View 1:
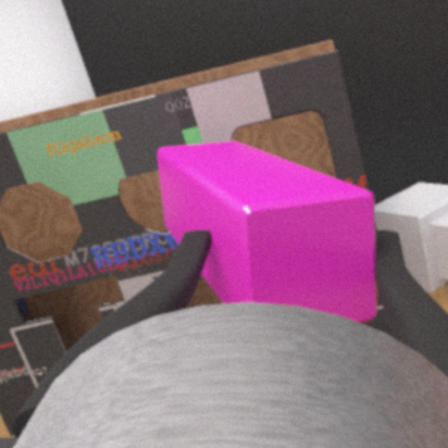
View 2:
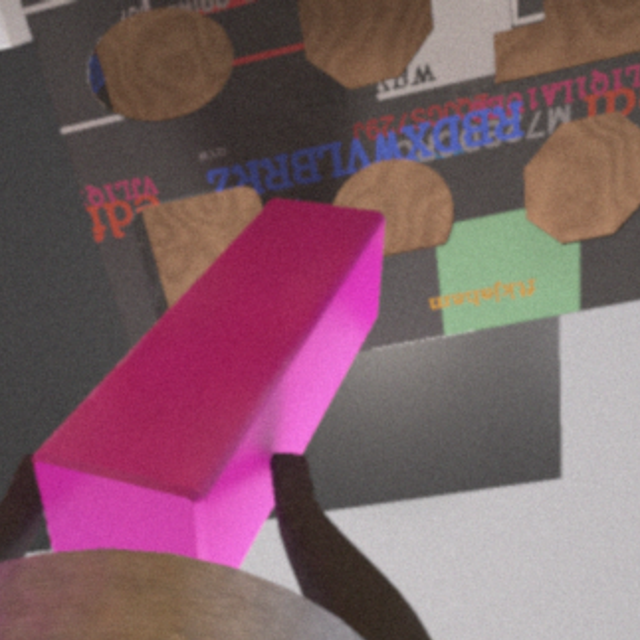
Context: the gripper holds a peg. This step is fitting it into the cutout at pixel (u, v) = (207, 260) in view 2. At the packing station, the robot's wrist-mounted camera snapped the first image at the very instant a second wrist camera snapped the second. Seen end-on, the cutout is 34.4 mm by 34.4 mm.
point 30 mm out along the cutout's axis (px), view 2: (200, 304)
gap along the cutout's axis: 11 mm
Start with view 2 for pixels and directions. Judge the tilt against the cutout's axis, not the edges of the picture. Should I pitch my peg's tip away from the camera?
Yes.
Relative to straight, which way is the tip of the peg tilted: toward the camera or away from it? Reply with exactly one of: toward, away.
toward
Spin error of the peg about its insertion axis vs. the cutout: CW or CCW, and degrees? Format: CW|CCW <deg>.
CW 12
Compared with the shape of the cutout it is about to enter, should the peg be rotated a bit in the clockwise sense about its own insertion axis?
No
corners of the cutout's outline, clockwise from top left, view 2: (129, 212), (256, 184), (281, 305), (162, 328)
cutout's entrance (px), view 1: (286, 163)
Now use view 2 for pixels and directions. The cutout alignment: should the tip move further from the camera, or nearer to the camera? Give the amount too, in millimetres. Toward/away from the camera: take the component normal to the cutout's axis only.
further, 4 mm
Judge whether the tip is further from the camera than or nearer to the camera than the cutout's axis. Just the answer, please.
nearer
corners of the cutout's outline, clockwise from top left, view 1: (230, 130), (320, 109), (340, 195), (254, 216)
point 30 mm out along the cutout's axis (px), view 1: (285, 184)
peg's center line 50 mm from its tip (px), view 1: (238, 211)
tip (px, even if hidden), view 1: (202, 185)
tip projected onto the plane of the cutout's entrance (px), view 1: (206, 177)
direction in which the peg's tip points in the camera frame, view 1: [-0.39, -0.23, 0.89]
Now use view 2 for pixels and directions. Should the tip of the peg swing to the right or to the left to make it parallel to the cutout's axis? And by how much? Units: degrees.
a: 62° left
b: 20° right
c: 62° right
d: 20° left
d
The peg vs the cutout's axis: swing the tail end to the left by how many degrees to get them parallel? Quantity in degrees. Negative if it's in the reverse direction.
-20
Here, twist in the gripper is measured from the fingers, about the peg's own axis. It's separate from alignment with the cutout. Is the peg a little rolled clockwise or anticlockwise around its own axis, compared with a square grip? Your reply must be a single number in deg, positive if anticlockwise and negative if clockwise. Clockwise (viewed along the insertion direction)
3
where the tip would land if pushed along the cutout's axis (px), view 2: (321, 244)
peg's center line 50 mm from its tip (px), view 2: (255, 356)
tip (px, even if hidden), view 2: (324, 259)
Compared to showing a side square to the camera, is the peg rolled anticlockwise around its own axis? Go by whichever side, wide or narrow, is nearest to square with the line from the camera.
yes
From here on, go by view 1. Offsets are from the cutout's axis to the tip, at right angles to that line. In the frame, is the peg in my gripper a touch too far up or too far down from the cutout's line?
down
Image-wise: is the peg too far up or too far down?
Too far down
